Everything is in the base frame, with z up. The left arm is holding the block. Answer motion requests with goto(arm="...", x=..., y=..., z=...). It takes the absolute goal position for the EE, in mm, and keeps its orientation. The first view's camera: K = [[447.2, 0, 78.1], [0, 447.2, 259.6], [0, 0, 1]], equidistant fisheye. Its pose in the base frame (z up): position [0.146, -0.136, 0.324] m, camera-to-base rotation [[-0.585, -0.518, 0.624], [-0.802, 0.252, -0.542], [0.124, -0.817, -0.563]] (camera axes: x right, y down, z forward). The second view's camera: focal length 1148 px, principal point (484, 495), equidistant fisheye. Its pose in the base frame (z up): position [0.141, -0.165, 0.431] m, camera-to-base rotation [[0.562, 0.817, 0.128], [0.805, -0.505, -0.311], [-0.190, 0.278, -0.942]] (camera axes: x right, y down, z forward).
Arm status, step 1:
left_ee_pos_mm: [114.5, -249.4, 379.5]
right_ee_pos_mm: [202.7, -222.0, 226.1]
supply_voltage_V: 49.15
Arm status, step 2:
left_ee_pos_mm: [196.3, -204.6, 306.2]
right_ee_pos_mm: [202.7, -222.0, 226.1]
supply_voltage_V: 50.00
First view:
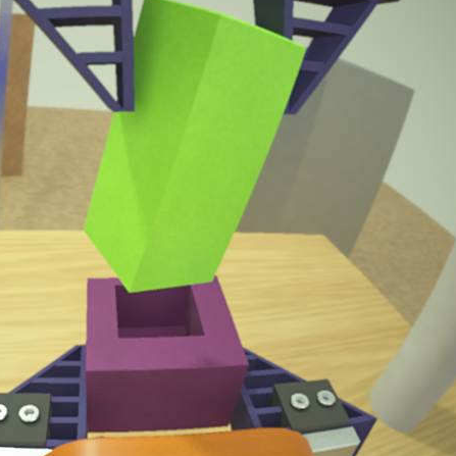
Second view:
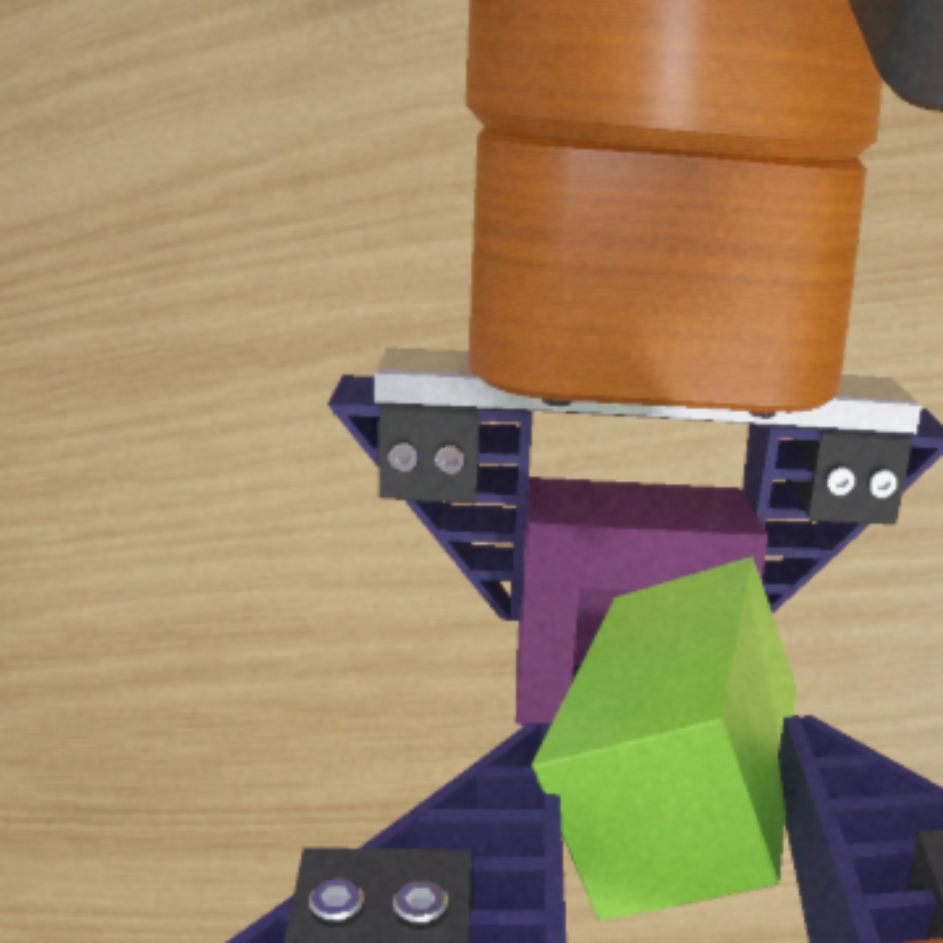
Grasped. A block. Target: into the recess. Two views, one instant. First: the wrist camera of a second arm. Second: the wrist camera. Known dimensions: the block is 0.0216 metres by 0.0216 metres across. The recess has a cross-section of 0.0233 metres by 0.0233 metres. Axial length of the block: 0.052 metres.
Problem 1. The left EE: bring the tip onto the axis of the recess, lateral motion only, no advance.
goto(arm="left", x=204.7, y=-218.4, z=307.0)

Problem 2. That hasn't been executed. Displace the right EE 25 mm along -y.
goto(arm="right", x=202.7, y=-247.0, z=226.1)

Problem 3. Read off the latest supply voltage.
50.00 V

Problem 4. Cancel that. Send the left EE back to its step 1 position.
goto(arm="left", x=114.5, y=-249.4, z=379.5)
